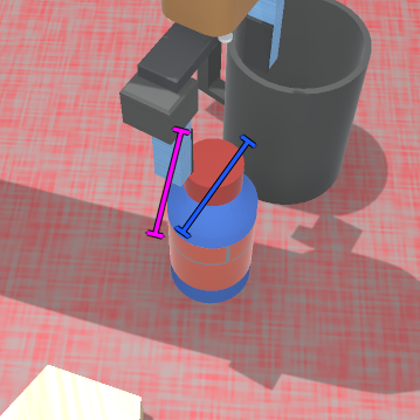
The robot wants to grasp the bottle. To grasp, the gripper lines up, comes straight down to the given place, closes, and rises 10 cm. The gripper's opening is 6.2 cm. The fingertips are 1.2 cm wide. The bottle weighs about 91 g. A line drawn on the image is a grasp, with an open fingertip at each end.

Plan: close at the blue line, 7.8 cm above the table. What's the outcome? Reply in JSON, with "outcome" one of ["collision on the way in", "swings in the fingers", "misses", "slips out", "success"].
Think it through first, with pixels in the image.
Open fingertips: (182, 232) and (248, 141)
Way in: clear.
The fingers overlap it by 2.0 cm from their tips.
Width at the pads: 3.1 cm
Once gripped, the pads press on it about 30° from head-on.
Weight: about 91 g
Center of mass: (211, 227), 0.1 cm horizontally from the middle of where it's gripped
The pads can hold that.
Answer: {"outcome": "success"}
